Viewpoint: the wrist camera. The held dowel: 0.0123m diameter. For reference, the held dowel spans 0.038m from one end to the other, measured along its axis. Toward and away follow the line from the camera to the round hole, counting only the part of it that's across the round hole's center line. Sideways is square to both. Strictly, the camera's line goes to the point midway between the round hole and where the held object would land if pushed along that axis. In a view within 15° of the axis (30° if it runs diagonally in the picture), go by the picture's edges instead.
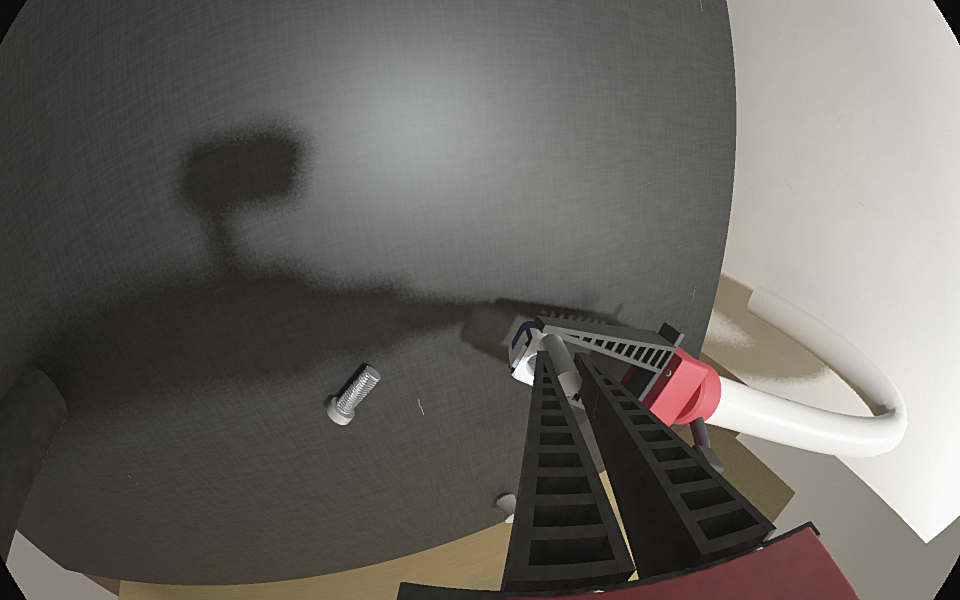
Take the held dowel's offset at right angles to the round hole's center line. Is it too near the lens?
Yes

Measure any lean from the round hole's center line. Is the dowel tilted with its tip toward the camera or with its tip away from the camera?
It's tilted 2.1° with its tip toward the camera.

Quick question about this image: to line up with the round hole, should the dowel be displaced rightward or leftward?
It should be displaced leftward.
